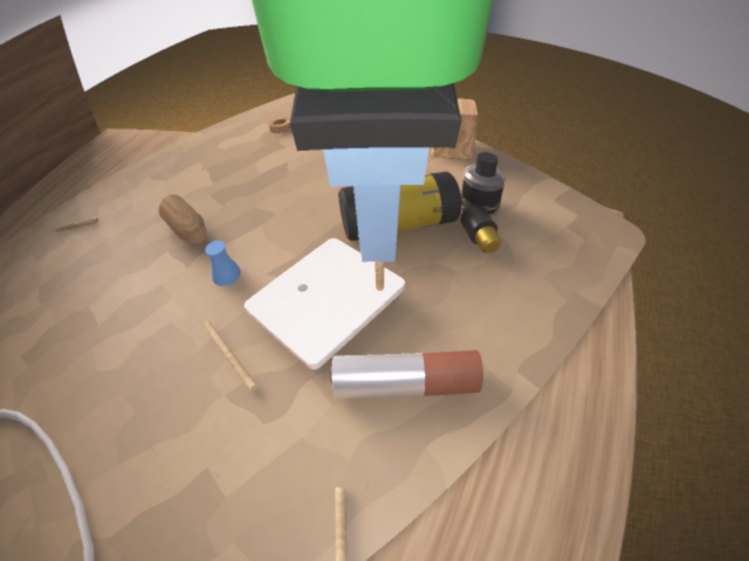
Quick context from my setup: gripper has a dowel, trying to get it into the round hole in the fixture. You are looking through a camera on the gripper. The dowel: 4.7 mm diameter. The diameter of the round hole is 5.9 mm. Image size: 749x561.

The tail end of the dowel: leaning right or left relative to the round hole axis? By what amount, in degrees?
left, 3 degrees

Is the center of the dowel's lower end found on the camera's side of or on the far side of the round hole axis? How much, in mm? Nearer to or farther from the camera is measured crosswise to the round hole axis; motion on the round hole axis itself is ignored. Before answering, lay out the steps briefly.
Lower end at (379,286), round hole at (302,287)
Gap along the axis ≈ 5.8 mm
Pushed straight in, it lands at (380,294)
Its miss has a component of 17.3 px towards the camera
Scale that way ≈ 1.37 px/mm
Offset = 17.3 / 1.37 = 12.6 mm
Answer: camera's side, 12.6 mm

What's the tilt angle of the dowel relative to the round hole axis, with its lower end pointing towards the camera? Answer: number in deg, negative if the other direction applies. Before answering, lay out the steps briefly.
If it were straight, the dowel would be seen about 41° from end-on
It's seen about 21° from end-on
Its tail end leans 41 - 21 = 20° towards the camera, so its lower end points away from the camera
Answer: -20
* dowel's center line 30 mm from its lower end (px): (379,263)
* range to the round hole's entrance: 22.2 cm
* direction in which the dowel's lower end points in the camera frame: [0.02, 0.38, 0.93]
